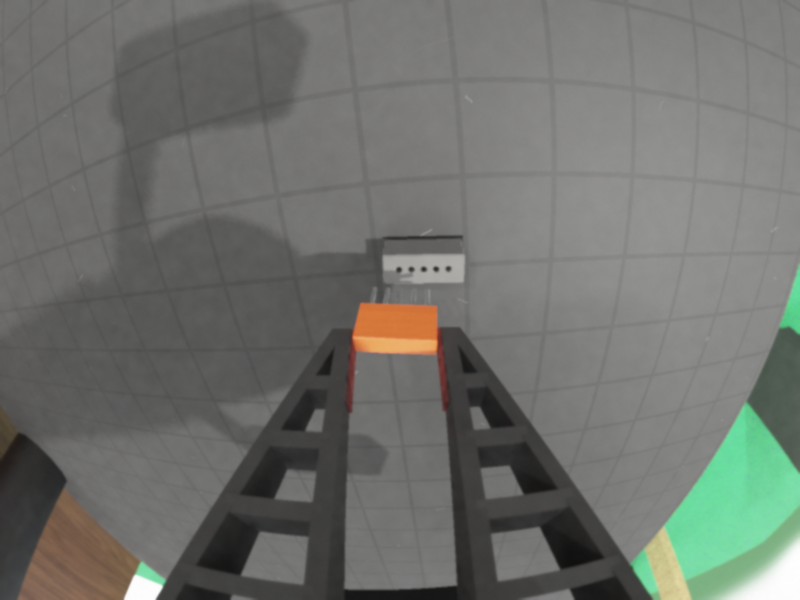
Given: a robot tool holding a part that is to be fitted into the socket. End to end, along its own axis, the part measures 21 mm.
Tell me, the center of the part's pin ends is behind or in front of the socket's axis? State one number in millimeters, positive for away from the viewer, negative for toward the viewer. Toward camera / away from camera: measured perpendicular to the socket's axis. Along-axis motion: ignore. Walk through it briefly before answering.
Leading end at (401, 289), socket at (423, 269)
Gap along the axis ≈ 8.3 mm
Pushed straight in, it lands at (402, 274)
Its miss has a component of 5.8 px away from the viewer
Scale that way ≈ 3.12 px/mm
Offset = 5.8 / 3.12 = 1.9 mm
Answer: +1.9

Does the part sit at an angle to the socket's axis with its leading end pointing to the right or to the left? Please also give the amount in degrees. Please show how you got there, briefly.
Leading end at (401, 289)
20 mm back along its center line: (395, 342)
If it were straight, that would be at (397, 336)
The difference has a component of 2.3 px to the left
At about 4.51 px/mm, that's 2.3 / 4.51 = 0.5 mm
Its tail end leans asin(0.5 / 20) = 1° that way, so its leading end points to the right
Answer: 1° right

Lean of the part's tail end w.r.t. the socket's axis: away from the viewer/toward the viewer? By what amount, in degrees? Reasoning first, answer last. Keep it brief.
If it were straight, the part would be seen about 31° from end-on
It's seen about 37° from end-on
Its tail end leans 37 - 31 = 6° away from the viewer, so its leading end points toward the viewer
Answer: 6° away
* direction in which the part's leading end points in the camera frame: [0.07, -0.61, 0.79]
